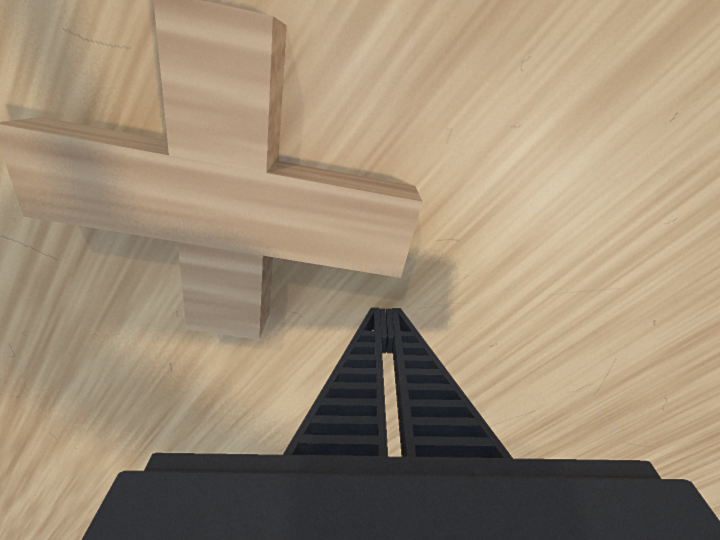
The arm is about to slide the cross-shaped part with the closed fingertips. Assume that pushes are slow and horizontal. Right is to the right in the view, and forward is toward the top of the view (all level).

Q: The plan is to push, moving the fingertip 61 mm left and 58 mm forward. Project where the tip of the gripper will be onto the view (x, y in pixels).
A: (200, 172)

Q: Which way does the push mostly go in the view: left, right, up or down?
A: left

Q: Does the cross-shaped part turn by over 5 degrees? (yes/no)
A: no

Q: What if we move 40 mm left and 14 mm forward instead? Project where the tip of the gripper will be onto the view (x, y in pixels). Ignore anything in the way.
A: (282, 285)

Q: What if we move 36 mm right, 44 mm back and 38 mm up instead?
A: (482, 474)
